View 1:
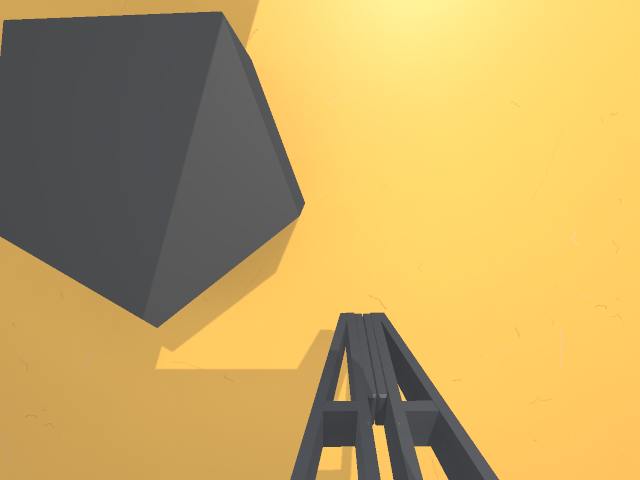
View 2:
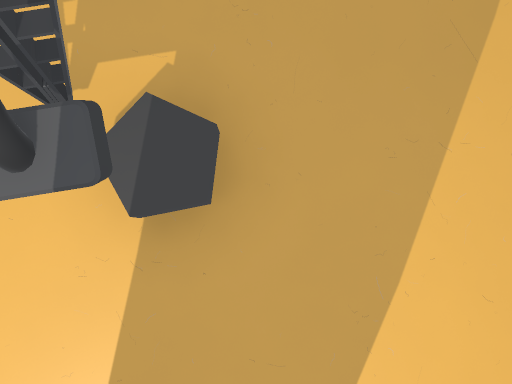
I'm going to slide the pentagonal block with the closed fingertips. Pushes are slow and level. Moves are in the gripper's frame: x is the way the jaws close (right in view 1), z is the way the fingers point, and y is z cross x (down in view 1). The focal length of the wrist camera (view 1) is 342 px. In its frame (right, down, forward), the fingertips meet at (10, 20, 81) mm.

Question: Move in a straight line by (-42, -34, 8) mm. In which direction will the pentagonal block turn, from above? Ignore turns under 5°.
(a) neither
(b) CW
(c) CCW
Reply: a

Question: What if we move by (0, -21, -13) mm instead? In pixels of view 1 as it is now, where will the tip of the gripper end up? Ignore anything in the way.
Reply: (376, 282)
